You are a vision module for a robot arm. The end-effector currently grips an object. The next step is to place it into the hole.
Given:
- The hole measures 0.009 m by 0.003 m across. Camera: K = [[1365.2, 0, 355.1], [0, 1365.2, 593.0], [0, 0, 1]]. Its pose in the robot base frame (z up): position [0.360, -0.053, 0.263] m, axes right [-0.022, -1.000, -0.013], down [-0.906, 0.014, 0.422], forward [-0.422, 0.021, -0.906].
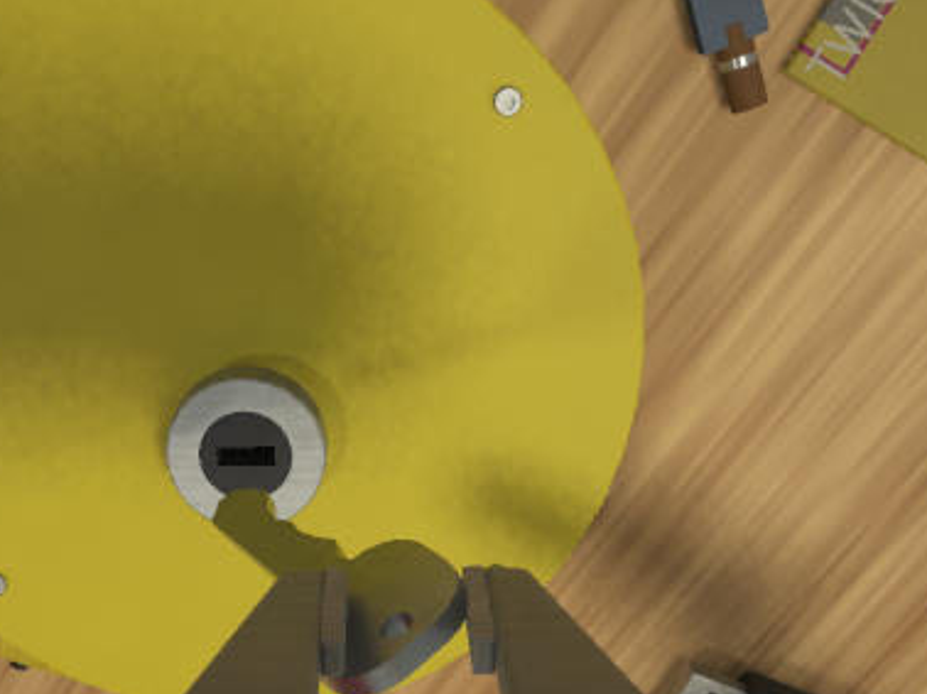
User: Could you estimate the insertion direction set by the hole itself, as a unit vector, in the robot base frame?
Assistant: [0.00, 0.00, -1.00]

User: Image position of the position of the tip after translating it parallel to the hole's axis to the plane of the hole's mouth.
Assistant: [245, 447]

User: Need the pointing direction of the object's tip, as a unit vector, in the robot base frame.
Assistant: [0.00, 0.48, -0.87]

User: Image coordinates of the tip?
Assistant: [230, 501]

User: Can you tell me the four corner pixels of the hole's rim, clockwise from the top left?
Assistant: [215, 447], [274, 446], [275, 465], [217, 466]

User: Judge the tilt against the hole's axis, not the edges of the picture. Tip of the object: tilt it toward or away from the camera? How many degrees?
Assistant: Toward, 9°

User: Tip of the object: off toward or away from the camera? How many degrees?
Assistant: Away, 9°

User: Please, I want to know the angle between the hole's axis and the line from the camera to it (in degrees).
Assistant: 20°

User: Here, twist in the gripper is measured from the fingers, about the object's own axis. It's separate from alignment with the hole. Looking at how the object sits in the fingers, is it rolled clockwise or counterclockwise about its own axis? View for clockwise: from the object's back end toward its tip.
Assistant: Counterclockwise

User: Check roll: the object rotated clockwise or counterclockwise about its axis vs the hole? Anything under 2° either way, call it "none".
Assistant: Counterclockwise

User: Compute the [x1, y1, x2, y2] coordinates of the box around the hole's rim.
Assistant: [215, 446, 275, 466]

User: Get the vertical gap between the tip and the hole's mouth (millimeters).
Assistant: 22.9 mm

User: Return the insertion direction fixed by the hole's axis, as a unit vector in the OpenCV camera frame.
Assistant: [0.01, -0.42, 0.91]

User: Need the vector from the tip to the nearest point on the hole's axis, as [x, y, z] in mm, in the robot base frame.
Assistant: [-1.4, 0.0, 0.0]

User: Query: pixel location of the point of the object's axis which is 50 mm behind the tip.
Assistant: [415, 645]

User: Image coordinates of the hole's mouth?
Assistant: [245, 456]

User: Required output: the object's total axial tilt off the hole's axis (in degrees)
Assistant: 29°
